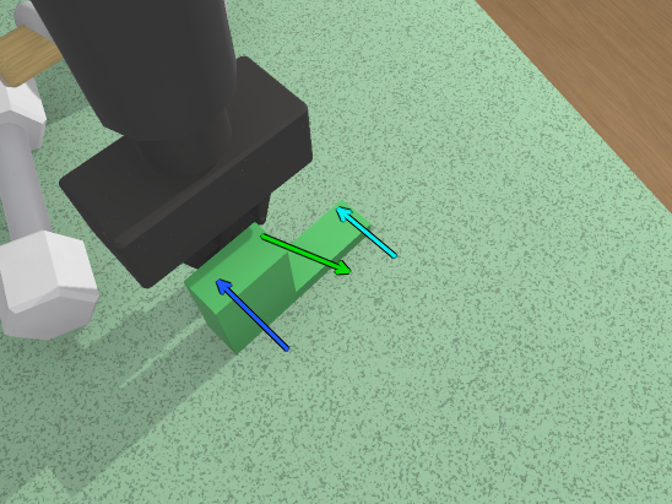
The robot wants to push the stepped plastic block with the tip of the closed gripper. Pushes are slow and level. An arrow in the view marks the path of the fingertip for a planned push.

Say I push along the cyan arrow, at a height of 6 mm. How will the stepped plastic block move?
It slides, and turns counterclockwise by about 25° (seen from above).
